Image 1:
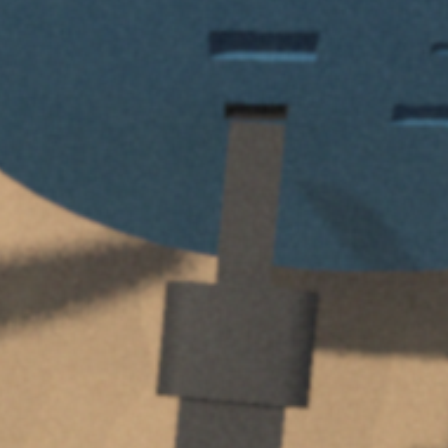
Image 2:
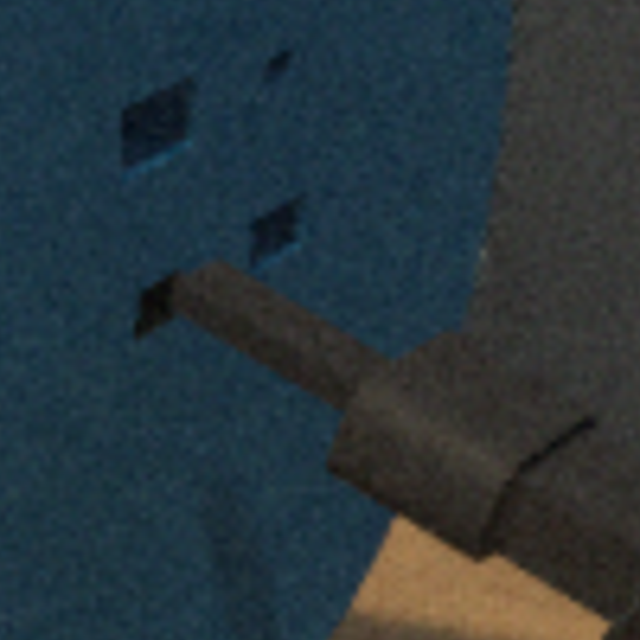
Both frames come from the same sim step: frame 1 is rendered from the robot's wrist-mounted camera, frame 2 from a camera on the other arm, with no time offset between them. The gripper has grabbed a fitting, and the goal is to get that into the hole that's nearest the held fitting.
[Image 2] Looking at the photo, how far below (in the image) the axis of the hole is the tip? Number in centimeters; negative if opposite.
-0.19
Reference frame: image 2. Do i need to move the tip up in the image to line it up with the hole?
no
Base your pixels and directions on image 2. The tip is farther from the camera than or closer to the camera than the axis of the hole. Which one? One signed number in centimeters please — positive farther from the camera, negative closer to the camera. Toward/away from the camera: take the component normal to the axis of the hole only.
-0.07
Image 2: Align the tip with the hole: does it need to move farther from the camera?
yes
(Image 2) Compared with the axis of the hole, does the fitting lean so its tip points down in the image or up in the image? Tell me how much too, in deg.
19° up
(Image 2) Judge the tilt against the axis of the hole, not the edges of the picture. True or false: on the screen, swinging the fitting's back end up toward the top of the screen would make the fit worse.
False
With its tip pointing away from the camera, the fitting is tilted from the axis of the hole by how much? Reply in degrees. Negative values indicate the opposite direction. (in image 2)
-4
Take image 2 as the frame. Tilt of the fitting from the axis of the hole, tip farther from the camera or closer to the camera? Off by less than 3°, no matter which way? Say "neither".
closer
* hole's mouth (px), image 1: [255, 111]
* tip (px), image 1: [257, 124]
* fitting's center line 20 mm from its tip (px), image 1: [239, 322]
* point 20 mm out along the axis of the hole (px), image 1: [252, 290]
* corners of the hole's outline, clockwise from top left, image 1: [226, 103], [287, 105], [285, 119], [225, 118]
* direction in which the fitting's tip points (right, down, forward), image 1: [0.09, -1.00, -0.01]
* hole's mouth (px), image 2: [159, 303]
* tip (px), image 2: [193, 282]
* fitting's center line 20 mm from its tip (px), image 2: [434, 426]
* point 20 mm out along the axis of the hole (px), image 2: [423, 352]
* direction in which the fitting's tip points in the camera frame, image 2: [-0.81, -0.46, 0.37]
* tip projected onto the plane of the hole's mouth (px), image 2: [159, 276]
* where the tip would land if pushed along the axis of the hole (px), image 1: [257, 102]
